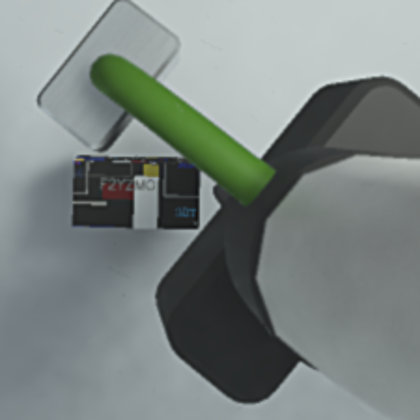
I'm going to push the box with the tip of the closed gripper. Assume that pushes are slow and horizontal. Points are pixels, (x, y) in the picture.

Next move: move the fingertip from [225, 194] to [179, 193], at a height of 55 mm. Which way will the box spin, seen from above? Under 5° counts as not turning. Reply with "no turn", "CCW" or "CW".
no turn
